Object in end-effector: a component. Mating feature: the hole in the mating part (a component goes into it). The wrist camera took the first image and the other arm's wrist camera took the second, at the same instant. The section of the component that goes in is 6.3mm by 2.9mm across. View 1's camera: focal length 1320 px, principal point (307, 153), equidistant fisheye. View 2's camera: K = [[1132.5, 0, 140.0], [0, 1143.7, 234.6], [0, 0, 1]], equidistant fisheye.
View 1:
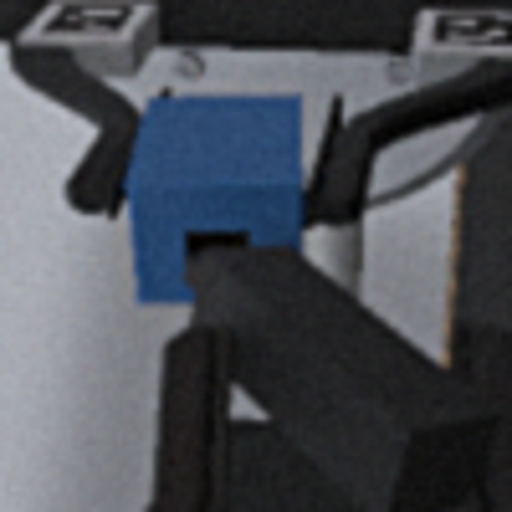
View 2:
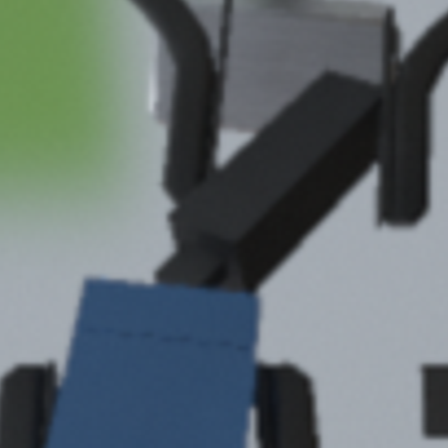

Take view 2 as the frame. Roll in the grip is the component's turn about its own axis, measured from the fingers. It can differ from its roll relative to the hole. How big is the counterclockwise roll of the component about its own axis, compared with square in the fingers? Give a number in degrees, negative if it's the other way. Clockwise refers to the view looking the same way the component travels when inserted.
-15
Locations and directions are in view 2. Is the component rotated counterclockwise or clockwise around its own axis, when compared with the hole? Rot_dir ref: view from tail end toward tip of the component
clockwise
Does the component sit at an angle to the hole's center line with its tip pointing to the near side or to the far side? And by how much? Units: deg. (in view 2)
far side, 4°
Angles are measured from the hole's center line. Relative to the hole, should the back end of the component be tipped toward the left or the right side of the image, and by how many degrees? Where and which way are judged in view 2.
Toward the left side, 32 degrees
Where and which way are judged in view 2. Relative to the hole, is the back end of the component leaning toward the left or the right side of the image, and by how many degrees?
Toward the right side, 32 degrees
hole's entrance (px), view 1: (217, 246)
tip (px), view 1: (209, 264)
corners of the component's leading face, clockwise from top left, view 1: (185, 253), (237, 250), (232, 274), (180, 278)
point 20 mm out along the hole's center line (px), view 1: (207, 348)
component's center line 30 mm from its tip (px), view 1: (375, 411)
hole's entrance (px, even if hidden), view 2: (172, 327)
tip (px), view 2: (174, 291)
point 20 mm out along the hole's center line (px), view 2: (192, 195)
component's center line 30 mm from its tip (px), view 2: (320, 147)
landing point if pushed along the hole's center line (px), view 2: (167, 333)
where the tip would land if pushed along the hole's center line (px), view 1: (212, 236)
